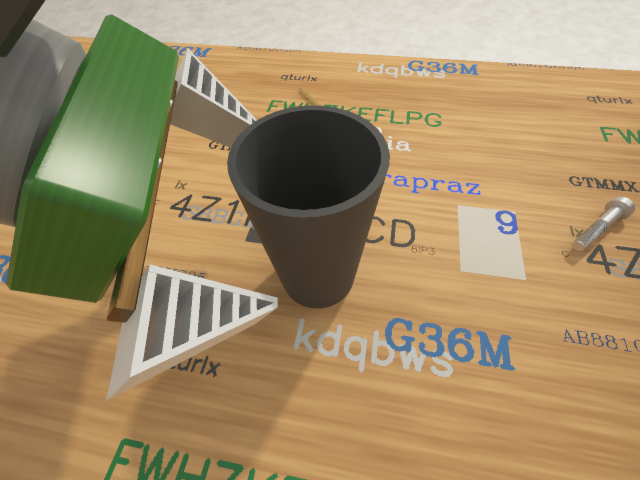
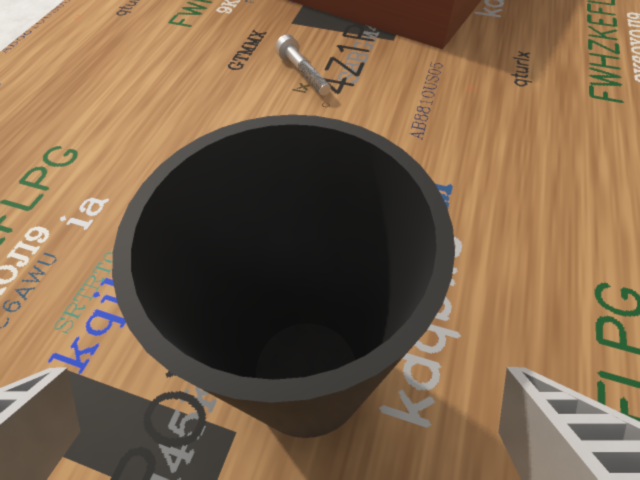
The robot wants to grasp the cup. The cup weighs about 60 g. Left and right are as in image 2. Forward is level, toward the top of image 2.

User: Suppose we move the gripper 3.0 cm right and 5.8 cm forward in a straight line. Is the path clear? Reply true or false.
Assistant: false
